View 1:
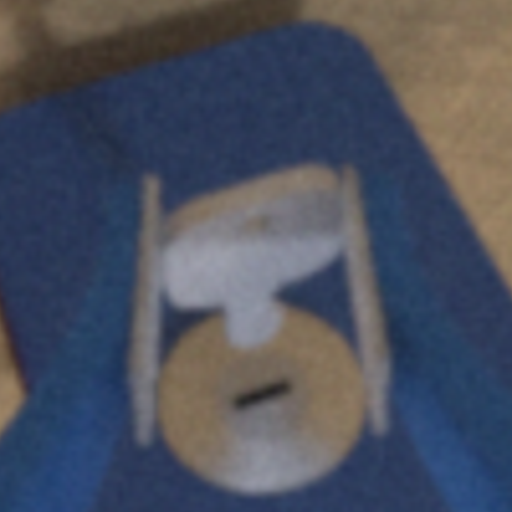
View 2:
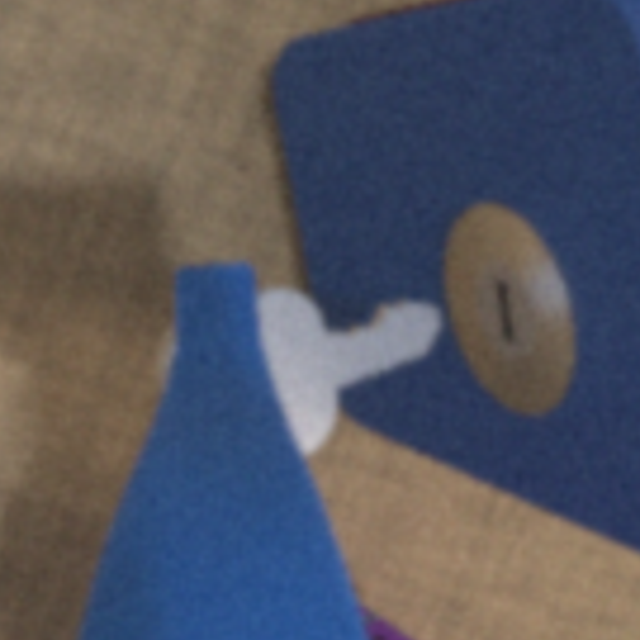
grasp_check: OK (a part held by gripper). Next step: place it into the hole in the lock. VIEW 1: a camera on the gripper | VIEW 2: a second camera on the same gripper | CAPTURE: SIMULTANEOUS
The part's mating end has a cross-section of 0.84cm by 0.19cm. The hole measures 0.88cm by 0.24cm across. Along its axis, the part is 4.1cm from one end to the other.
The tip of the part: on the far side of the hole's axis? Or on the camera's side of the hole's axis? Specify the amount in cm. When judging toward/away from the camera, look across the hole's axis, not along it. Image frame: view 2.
0.38 cm to the far side
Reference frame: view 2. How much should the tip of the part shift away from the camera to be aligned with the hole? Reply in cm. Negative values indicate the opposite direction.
-0.38
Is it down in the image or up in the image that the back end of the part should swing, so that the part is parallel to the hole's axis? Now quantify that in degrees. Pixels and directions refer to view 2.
3 degrees up
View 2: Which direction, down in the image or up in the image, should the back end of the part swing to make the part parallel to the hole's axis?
Up
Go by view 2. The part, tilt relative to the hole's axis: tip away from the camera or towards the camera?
Away
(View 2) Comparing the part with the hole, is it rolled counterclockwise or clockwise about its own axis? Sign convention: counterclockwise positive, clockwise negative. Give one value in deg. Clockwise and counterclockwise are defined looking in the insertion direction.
-2
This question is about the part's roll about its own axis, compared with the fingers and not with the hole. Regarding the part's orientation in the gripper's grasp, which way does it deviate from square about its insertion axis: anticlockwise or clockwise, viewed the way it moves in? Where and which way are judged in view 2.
Anticlockwise
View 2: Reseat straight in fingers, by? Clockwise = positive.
+17°
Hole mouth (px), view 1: (261, 395)
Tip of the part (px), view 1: (256, 338)
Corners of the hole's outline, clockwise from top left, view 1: (230, 398), (286, 378), (292, 391), (235, 412)
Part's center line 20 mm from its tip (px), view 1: (254, 276)
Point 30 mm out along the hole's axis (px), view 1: (256, 288)
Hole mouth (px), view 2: (505, 311)
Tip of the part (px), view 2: (434, 316)
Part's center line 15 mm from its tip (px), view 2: (345, 349)
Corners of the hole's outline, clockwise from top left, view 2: (496, 279), (505, 281), (514, 342), (504, 340)
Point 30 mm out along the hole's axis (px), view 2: (315, 370)
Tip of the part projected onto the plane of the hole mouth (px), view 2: (487, 300)
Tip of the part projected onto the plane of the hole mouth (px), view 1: (258, 368)
